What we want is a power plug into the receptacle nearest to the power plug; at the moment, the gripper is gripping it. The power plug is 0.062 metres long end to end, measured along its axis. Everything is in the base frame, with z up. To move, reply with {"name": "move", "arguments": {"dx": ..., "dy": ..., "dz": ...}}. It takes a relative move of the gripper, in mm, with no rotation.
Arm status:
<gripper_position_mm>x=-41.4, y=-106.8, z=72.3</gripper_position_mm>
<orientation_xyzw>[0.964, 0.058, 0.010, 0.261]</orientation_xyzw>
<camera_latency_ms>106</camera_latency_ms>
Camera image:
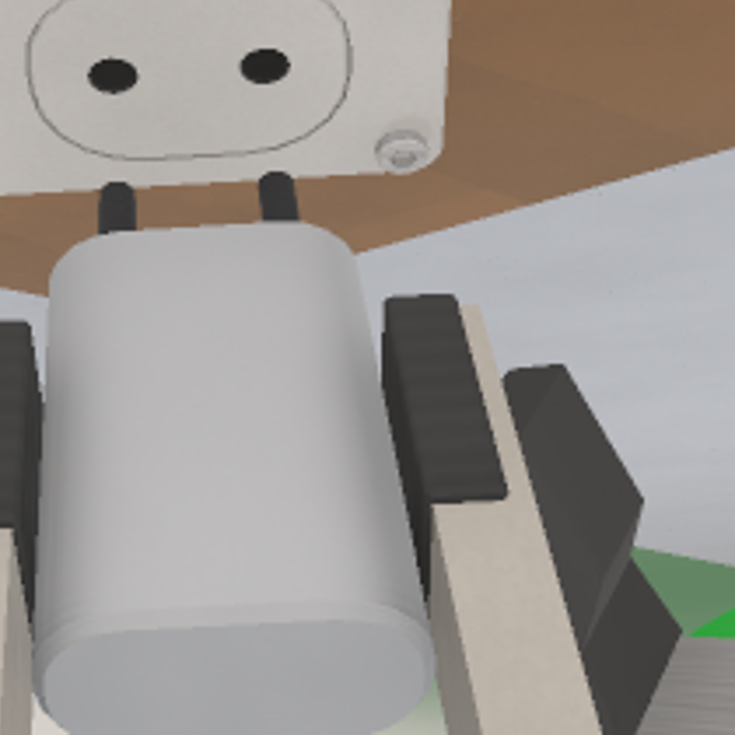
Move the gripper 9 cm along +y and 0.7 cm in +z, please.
{"name": "move", "arguments": {"dx": 0.0, "dy": 90.0, "dz": 7.0}}
